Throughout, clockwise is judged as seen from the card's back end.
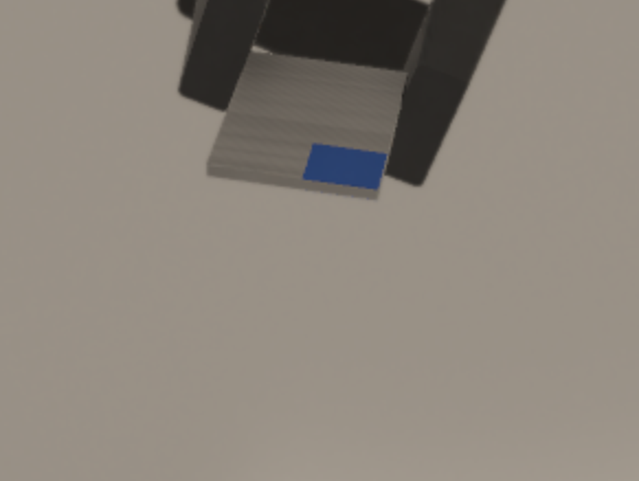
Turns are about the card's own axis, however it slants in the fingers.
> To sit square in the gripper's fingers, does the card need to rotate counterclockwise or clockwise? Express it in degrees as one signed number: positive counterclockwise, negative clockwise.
16

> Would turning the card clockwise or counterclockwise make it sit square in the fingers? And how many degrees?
16° counterclockwise
